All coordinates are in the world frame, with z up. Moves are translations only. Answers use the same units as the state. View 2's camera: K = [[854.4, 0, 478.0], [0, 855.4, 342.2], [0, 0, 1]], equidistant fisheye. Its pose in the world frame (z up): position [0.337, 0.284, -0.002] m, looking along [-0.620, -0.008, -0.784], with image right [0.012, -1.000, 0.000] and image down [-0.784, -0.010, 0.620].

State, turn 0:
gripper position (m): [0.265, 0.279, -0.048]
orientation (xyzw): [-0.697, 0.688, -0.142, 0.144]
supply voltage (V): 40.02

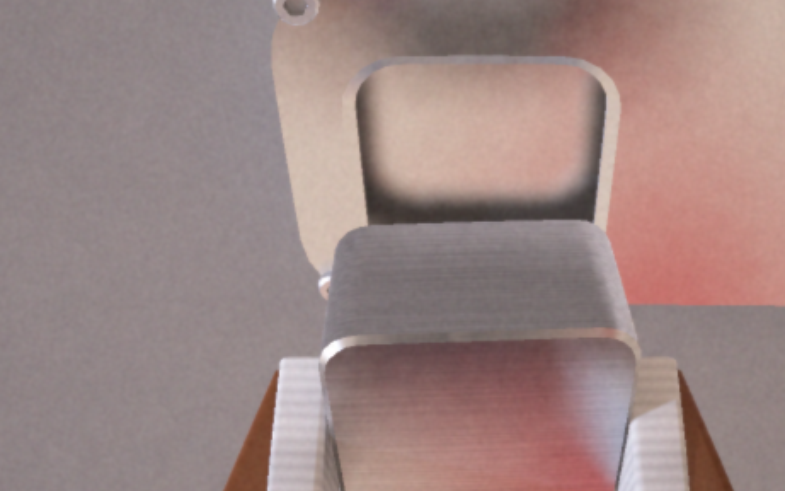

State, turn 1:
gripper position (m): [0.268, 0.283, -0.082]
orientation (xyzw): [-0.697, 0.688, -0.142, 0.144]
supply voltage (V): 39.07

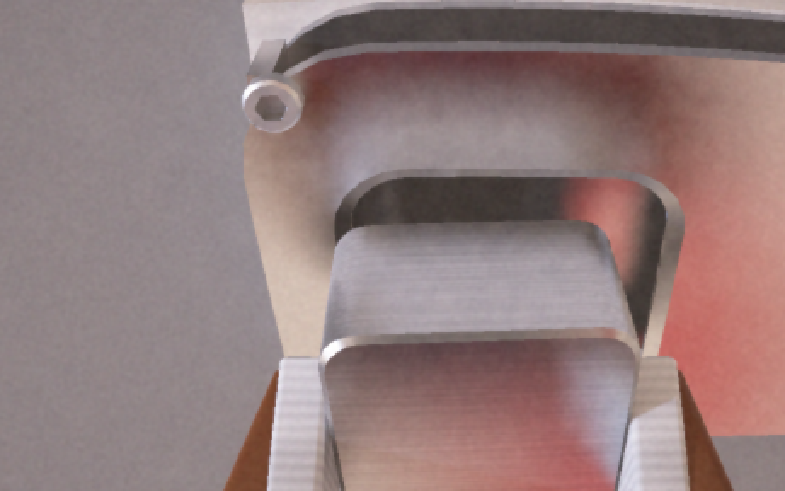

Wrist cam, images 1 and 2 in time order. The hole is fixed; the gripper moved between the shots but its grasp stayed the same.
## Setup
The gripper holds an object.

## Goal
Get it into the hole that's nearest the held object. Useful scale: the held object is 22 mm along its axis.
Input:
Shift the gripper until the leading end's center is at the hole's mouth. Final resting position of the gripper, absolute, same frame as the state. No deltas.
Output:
[0.270, 0.278, -0.085]
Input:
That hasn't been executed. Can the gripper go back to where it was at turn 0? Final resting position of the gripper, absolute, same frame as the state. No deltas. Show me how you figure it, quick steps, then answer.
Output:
Now at [0.268, 0.283, -0.082]
Move by [-0.003, -0.004, 0.034]
x: 0.268 - 0.003 = 0.265
y: 0.283 - 0.004 = 0.279
z: -0.082 + 0.034 = -0.048
So: [0.265, 0.279, -0.048]
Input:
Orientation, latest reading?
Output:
[-0.697, 0.688, -0.142, 0.144]
